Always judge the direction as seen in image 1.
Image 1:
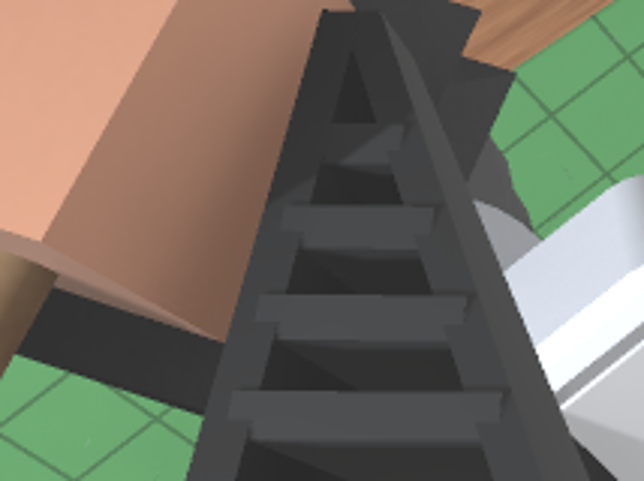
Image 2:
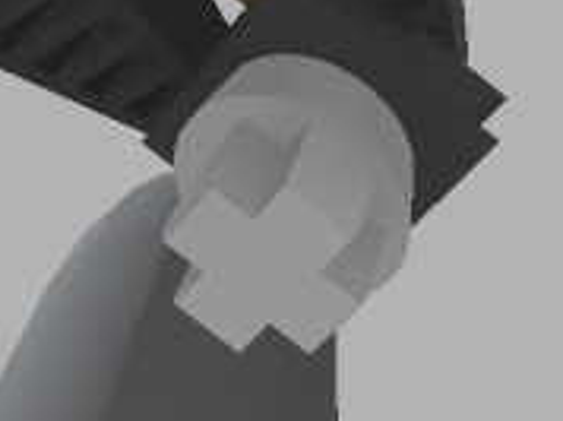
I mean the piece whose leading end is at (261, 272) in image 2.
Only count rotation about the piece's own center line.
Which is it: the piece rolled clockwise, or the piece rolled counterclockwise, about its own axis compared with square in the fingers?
clockwise
